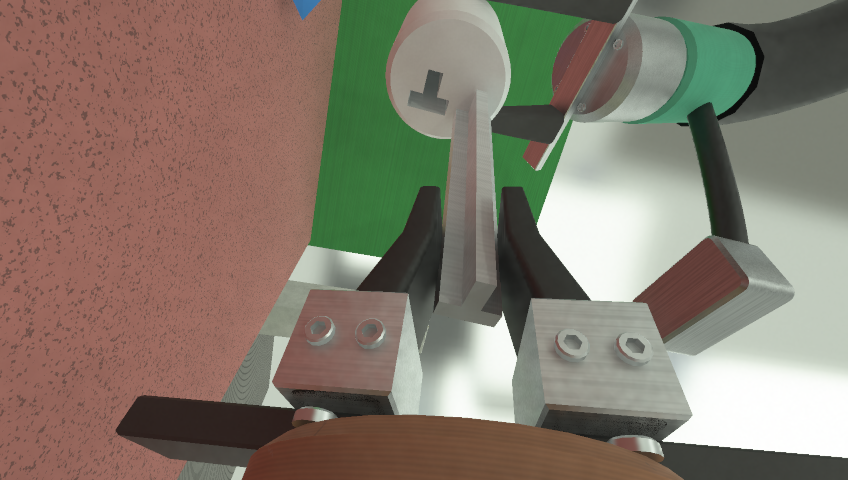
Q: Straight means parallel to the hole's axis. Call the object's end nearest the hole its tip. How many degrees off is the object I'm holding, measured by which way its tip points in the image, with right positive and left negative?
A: 2°

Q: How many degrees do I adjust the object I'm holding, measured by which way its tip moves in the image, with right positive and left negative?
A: -2°

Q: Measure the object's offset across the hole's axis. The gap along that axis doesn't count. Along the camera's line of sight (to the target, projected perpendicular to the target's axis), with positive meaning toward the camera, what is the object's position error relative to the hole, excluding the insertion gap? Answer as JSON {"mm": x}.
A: {"mm": -6.1}

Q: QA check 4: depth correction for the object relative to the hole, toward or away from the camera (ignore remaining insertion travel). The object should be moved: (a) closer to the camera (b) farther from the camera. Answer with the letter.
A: a

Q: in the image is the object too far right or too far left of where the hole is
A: too far right

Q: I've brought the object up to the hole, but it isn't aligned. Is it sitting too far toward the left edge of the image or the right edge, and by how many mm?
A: The right edge, 18.0 mm

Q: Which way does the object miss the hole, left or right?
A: right
